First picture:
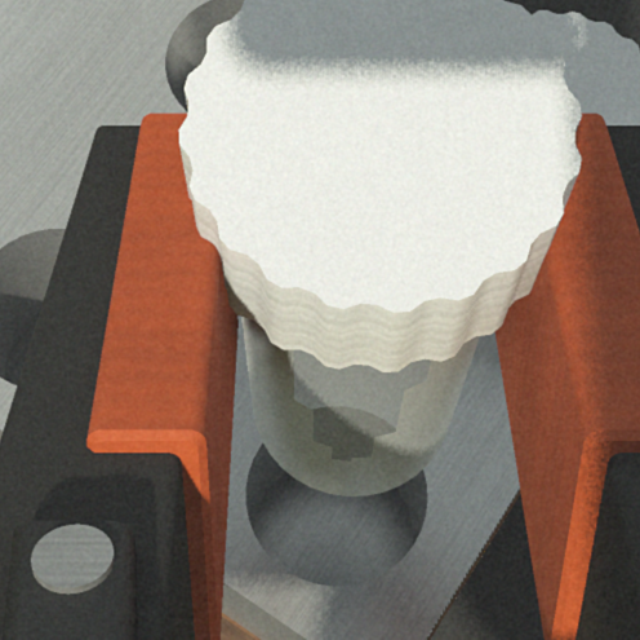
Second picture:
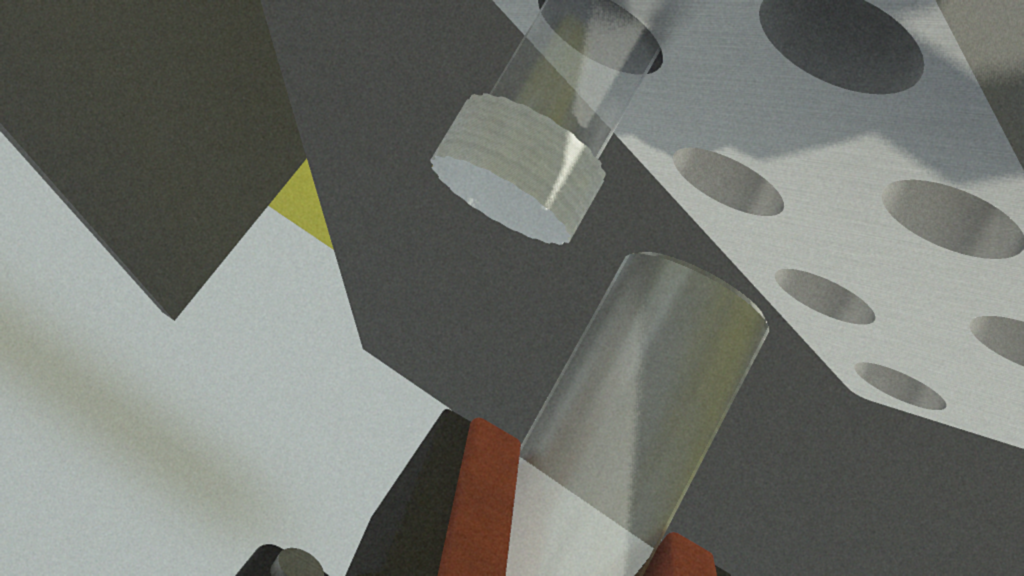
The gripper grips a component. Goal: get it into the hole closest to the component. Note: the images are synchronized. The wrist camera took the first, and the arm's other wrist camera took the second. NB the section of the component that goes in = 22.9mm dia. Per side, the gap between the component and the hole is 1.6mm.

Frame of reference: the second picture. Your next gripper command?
It's lined up and straight, so slide it straight in.
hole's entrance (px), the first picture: (336, 494)
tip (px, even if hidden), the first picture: (352, 399)
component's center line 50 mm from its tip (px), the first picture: (370, 223)
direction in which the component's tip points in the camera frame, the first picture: [0.00, 0.38, 0.93]
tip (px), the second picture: (698, 290)
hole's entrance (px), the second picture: (839, 42)
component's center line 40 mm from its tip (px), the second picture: (564, 540)
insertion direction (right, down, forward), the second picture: [0.49, -0.85, 0.19]
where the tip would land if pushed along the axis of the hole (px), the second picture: (832, 40)
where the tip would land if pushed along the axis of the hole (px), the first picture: (342, 489)
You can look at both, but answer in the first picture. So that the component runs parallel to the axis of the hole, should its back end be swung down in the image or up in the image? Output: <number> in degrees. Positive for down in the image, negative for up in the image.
0.0
